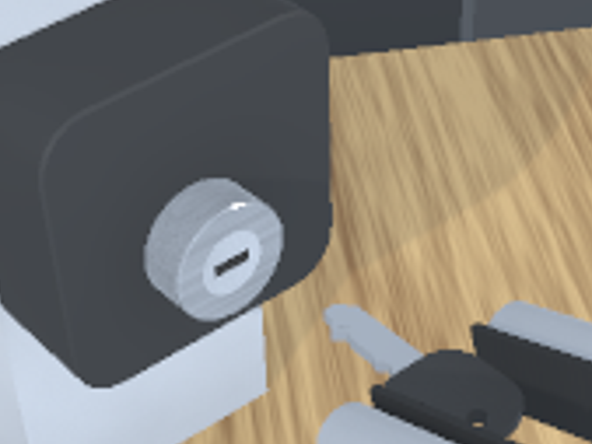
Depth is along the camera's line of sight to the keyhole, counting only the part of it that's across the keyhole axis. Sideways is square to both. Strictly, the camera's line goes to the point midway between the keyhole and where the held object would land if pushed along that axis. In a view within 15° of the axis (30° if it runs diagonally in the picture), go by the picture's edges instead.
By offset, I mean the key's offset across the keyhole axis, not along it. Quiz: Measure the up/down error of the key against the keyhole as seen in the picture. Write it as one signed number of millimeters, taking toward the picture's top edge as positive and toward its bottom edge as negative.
+3.5 mm

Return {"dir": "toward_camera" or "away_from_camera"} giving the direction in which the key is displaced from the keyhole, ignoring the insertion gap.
{"dir": "toward_camera"}

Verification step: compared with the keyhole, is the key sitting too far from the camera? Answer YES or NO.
NO

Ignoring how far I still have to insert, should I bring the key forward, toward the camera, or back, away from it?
I should bring it back.
